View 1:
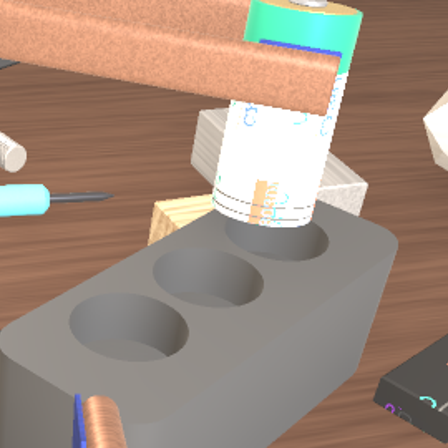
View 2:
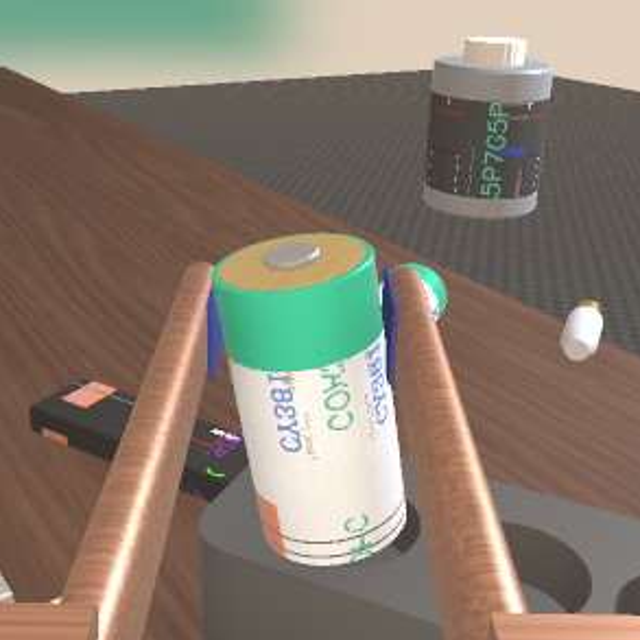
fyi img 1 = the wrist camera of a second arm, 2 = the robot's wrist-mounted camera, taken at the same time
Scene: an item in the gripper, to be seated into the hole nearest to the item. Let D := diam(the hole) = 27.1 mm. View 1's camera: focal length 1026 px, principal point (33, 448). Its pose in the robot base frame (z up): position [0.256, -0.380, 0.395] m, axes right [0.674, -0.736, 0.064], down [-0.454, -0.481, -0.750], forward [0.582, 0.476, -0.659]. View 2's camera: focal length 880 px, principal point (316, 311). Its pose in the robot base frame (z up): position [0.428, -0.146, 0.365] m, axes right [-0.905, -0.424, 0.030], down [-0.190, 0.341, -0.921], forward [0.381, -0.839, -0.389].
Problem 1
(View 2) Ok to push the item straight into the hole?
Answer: Not yet. Swing the item's top 10° to the right, pivoting on its lower end. Move the item 2.5 mm to the right and 5.6 mm further from the camera. Then push it straight in.
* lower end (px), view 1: (260, 210)
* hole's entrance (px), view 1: (276, 234)
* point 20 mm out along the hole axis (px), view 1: (294, 162)
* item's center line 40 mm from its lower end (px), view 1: (297, 48)
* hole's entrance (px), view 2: (348, 519)
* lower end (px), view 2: (334, 518)
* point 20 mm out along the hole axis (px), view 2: (353, 426)
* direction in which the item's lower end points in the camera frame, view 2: [0.14, 0.91, 0.40]
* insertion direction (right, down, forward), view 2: [-0.03, 0.92, 0.39]
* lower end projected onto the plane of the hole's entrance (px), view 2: (333, 537)
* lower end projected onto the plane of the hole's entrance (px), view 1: (257, 224)
